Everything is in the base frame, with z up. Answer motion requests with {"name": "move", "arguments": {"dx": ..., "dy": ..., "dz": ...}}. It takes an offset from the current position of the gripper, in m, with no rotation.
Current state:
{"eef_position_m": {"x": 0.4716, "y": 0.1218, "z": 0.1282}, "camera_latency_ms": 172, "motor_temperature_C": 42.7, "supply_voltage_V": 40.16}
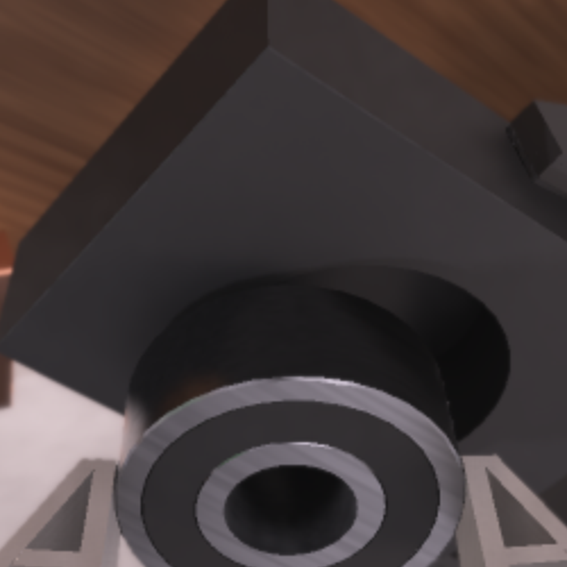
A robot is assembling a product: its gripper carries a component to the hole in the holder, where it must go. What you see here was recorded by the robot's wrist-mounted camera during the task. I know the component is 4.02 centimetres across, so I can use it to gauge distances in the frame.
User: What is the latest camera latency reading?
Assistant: 172 ms
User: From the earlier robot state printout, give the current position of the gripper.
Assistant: {"x": 0.4716, "y": 0.1218, "z": 0.1282}
